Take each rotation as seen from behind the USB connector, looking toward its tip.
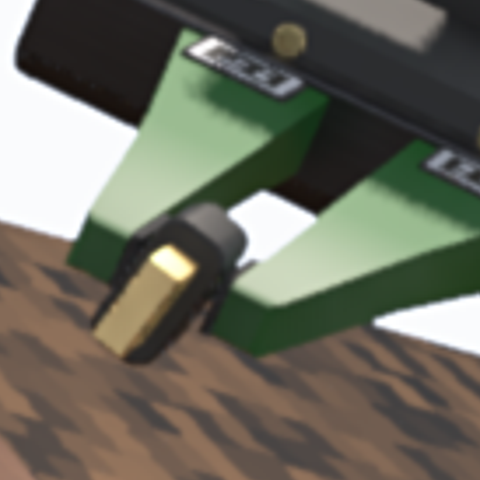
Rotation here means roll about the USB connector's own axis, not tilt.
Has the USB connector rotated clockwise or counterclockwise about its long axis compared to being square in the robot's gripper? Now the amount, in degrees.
counterclockwise, 12.8°

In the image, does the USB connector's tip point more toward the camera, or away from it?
toward
